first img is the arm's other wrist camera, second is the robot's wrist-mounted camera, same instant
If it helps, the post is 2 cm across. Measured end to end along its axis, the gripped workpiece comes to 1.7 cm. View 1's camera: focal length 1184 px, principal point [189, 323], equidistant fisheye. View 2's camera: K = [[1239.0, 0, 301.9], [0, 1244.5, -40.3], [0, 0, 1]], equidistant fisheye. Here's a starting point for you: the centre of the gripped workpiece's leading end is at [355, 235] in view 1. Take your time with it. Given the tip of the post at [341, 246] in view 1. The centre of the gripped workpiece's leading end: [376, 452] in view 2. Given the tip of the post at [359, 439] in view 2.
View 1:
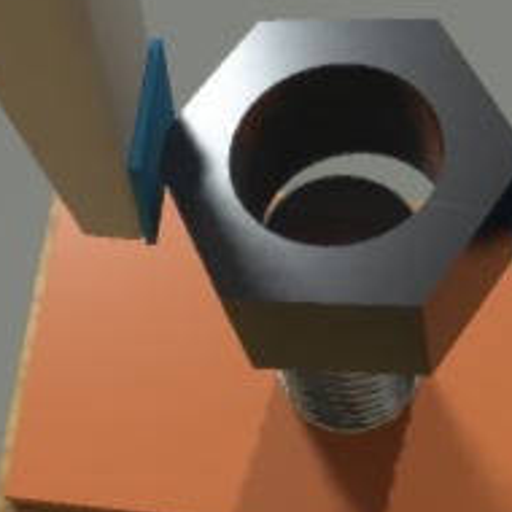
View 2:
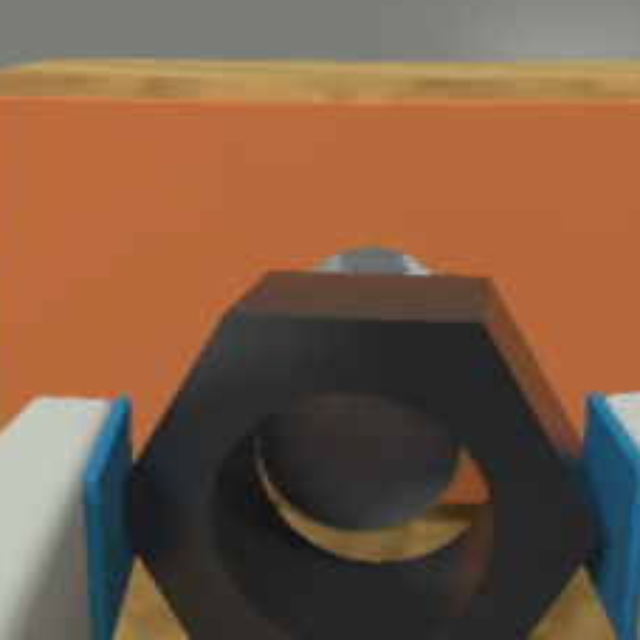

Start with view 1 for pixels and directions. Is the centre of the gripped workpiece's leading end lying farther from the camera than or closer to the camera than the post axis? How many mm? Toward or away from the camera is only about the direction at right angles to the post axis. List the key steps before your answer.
View 1: leading end at [355, 235], post at [341, 246]
View 2: leading end at [376, 452], post at [359, 439]
Let g be the gap along the axis, d the offset away from view 1's camera, and s the offset to the right in view 1
s ≈ 1.6 mm
In view 1 it looks 1.1 mm out along the axis: 0.44 g + 0.9 d - 0.01 s = 1.1
In view 2 it looks 1.0 mm out along the axis: 0.35 g - 0.91 d - 0.2 s = 1.0
Solving: g = 3.1 mm, d = -0.3 mm
Answer: 0.3 mm closer
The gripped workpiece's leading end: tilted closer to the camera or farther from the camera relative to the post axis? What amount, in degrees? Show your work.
Leading end at [355, 235]
10 mm back along its center line: [344, 188]
If it were straight, that would be at [353, 191]
The difference has a component of 3.8 px farther from the camera
At about 8.74 px/mm, that's 3.8 / 8.74 = 0.4 mm
Its back end leans asin(0.4 / 10) = 2° that way, so its leading end points closer to the camera
Answer: 2° closer
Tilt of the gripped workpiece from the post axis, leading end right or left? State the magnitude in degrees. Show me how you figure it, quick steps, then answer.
Leading end at [355, 235]
10 mm back along its center line: [344, 188]
If it were straight, that would be at [353, 191]
The difference has a component of 8.8 px left
At about 9.95 px/mm, that's 8.8 / 9.95 = 0.9 mm
Its back end leans asin(0.9 / 10) = 5° that way, so its leading end points right
Answer: 5° right
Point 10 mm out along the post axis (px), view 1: [338, 204]
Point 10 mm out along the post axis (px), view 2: [354, 482]
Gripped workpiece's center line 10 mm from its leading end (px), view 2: [361, 493]
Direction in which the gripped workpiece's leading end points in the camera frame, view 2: [0.17, 0.06, 0.98]
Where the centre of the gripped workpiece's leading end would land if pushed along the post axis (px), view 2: [376, 440]
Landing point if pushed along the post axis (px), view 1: [355, 248]
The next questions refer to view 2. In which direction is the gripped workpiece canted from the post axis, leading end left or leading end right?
Right
